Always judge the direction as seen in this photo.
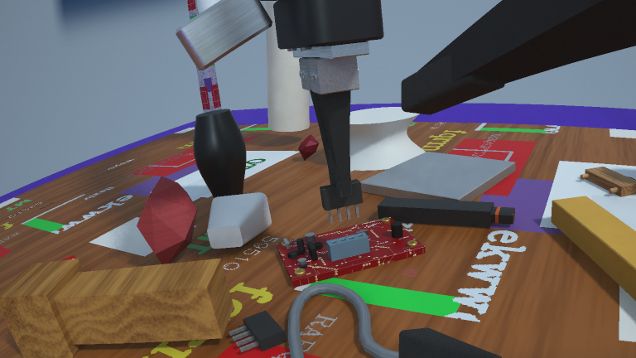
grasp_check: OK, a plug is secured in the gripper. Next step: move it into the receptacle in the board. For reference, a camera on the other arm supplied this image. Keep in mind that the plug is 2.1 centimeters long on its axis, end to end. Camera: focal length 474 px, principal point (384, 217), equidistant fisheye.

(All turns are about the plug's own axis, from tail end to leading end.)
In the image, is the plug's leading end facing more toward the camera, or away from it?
away
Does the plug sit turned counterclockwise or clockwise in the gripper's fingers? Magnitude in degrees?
0 degrees
